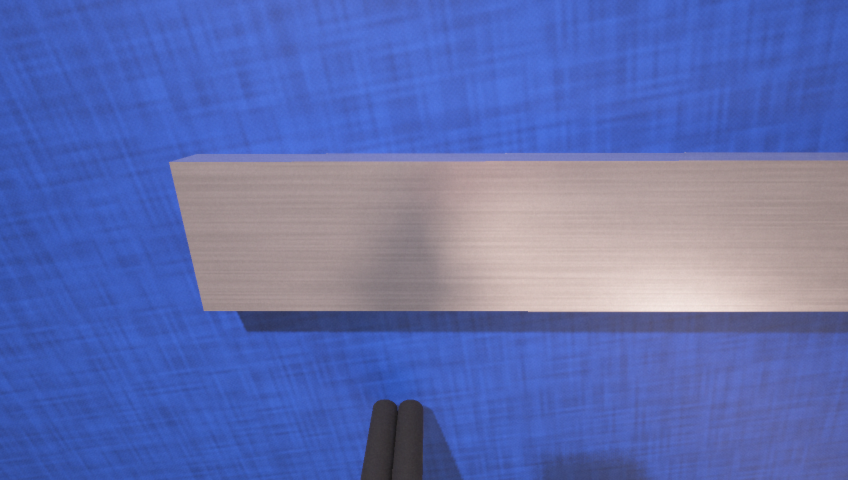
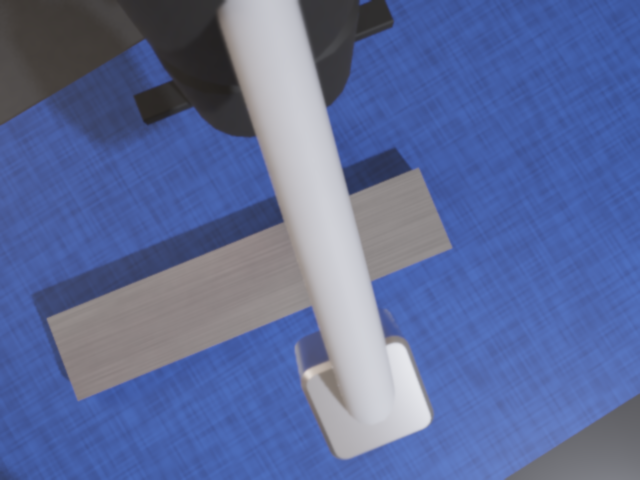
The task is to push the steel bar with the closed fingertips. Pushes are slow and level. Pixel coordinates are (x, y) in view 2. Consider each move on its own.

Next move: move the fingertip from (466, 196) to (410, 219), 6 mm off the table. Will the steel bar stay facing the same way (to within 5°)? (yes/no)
yes

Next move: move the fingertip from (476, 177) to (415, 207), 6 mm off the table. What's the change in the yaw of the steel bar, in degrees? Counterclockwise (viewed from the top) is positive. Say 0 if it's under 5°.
0

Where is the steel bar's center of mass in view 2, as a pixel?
(251, 282)

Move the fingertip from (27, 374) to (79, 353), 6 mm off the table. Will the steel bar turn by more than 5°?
No.

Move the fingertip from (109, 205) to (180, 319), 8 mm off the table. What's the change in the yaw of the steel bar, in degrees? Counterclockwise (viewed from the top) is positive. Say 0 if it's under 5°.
16

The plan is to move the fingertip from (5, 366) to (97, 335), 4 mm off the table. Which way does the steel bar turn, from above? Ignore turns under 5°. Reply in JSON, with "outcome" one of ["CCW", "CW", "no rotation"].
{"outcome": "no rotation"}

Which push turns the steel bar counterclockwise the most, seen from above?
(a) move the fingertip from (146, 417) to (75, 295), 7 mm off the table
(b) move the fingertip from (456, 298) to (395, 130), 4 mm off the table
(b)

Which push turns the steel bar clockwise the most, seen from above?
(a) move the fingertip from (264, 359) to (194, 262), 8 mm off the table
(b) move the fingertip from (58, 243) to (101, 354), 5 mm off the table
(a)

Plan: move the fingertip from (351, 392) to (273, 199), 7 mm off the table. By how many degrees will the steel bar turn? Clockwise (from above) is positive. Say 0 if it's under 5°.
-35

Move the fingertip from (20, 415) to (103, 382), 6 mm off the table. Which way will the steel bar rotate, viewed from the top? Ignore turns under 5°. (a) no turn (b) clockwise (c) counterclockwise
a

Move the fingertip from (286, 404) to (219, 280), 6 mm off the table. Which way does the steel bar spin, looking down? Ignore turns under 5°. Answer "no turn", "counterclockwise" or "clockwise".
clockwise

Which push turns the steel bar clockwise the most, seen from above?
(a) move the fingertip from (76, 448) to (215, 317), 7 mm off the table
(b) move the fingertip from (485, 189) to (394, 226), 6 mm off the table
(a)

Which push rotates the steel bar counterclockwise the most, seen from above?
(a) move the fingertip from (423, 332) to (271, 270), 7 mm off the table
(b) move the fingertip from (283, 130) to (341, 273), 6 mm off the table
(a)
